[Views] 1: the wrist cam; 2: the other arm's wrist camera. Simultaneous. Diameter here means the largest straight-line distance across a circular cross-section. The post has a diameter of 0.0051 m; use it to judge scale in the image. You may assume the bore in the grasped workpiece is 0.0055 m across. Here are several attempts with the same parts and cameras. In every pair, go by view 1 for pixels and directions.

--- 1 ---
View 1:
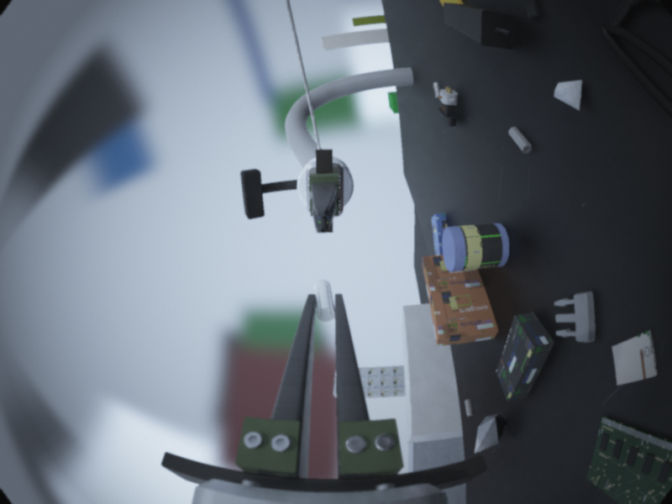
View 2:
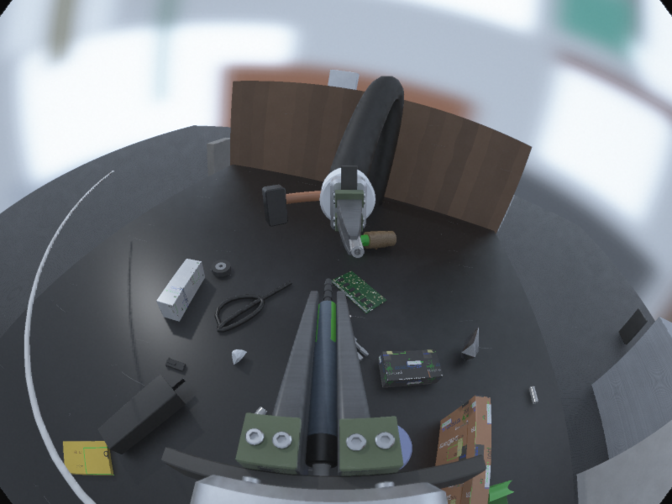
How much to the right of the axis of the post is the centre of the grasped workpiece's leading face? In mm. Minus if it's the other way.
+2.1
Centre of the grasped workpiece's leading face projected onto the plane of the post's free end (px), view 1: [324, 256]

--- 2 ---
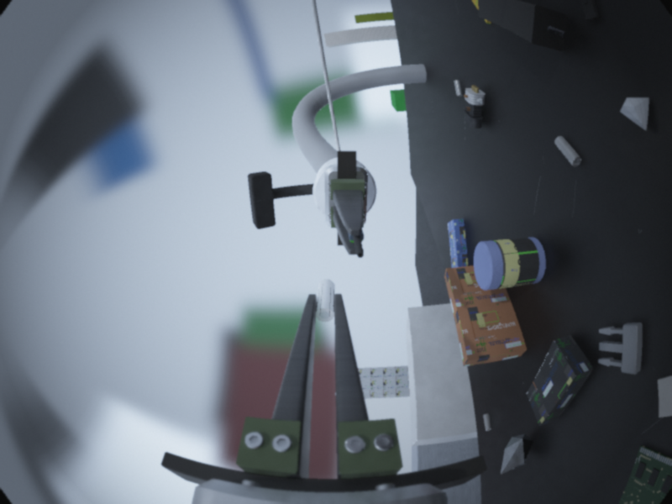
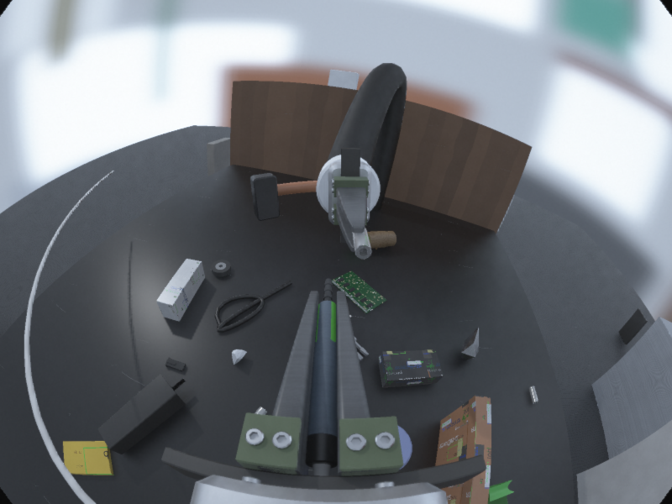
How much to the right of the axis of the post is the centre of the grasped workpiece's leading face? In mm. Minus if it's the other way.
-21.9
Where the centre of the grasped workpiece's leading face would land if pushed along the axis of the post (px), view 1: [326, 285]

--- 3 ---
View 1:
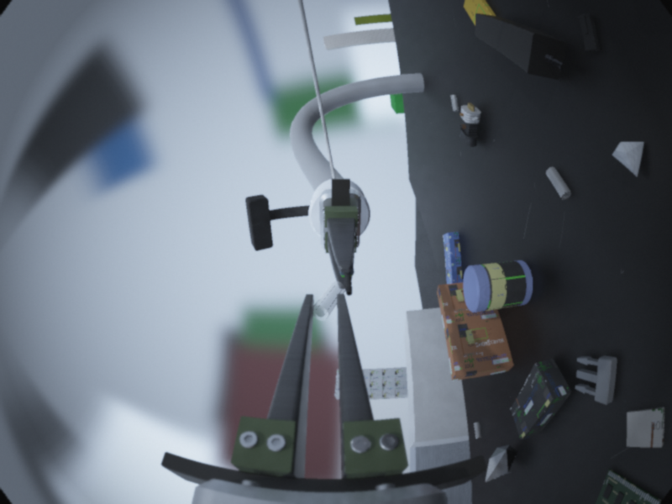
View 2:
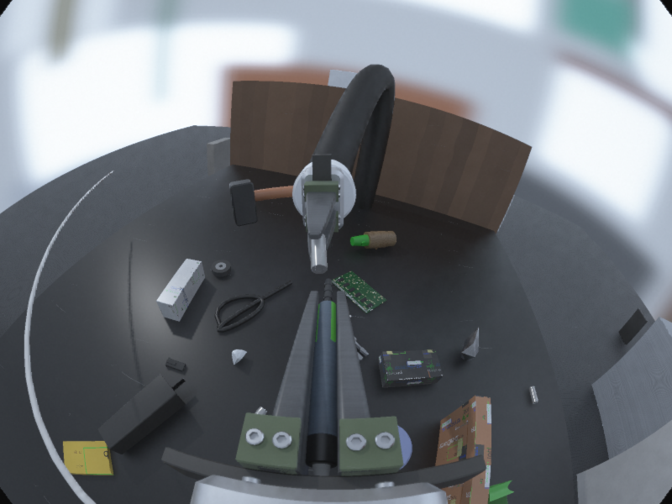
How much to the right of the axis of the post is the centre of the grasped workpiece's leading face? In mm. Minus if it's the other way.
-7.0
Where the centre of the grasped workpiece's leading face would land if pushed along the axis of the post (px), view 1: [337, 286]

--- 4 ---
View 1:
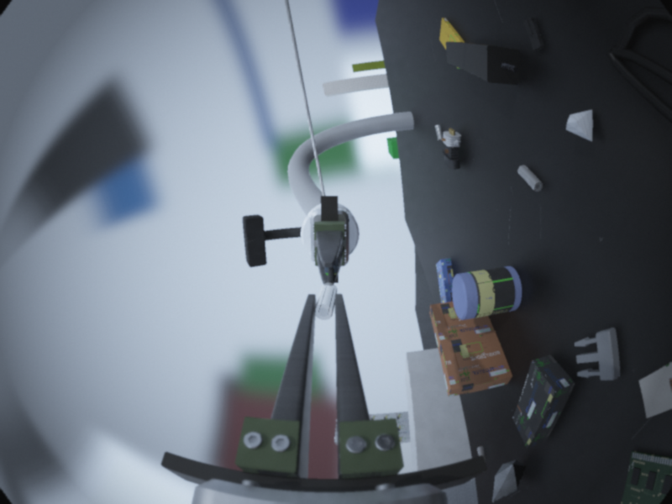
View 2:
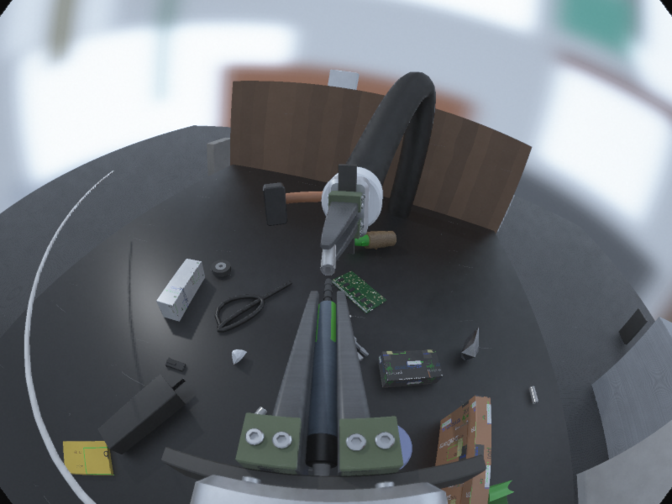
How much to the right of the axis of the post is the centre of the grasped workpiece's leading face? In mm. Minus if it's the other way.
-0.9
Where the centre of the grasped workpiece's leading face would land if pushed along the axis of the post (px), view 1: [329, 282]
